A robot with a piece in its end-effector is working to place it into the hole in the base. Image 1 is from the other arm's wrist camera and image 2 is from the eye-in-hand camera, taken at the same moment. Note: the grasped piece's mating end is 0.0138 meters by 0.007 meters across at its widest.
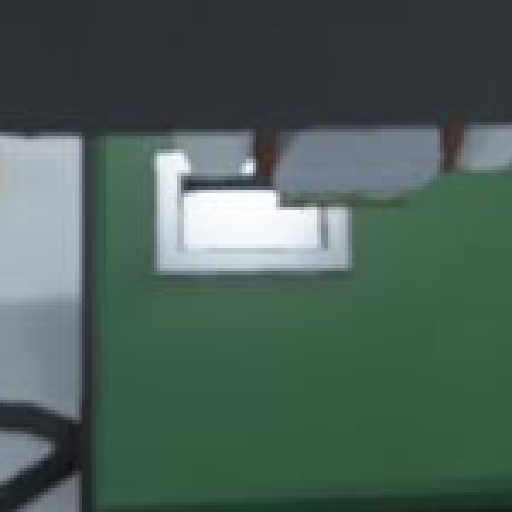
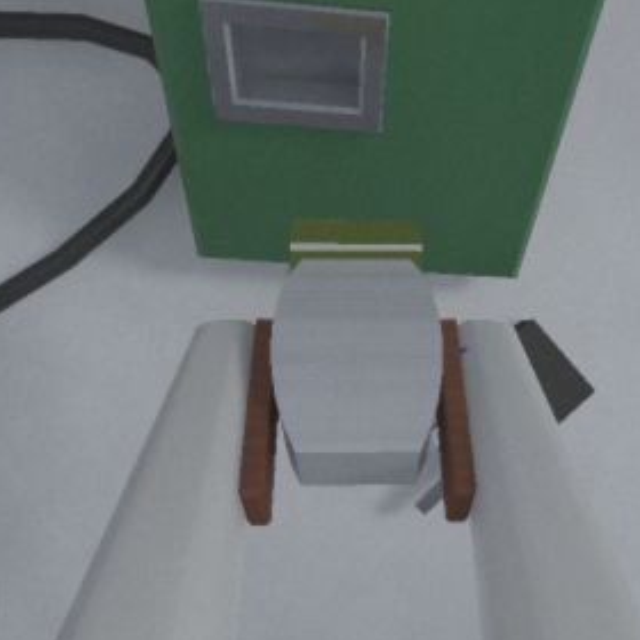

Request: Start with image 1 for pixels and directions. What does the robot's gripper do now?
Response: Tilt the piece's rear end 3 degrees left and 4 degrees farther from the camera, pivoting on its leading end. Turn it 2 degrees clockwise, as seen from its rear end. Move the piece 9.1 mm left and 5.1 mm farther from the camera. Then slide it straight in.
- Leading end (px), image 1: (338, 178)
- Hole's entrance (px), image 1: (252, 210)
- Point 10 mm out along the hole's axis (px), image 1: (254, 177)
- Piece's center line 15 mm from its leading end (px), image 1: (352, 132)
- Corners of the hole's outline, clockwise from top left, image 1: (182, 175), (320, 174), (322, 245), (183, 246)
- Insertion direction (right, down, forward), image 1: [-0.20, 0.35, 0.91]
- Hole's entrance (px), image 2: (296, 71)
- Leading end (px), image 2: (356, 242)
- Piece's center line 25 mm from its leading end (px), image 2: (358, 434)
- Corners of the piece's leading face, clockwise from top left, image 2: (295, 219), (416, 220), (412, 263), (300, 262)
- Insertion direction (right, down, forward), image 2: [0.00, -0.83, 0.55]
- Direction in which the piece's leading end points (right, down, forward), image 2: [-0.04, -0.87, 0.49]
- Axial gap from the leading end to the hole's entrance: 23.8 mm
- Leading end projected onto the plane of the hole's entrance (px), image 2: (363, 121)
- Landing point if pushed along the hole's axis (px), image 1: (329, 256)
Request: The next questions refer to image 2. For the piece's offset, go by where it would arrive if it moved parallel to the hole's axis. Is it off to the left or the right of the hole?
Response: right
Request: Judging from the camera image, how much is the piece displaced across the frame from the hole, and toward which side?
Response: 9.1 mm toward the right
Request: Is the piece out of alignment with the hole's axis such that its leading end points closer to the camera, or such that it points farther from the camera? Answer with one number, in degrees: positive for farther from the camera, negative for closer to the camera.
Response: -4
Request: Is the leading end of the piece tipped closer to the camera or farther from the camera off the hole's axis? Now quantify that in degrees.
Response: Closer, 4 degrees
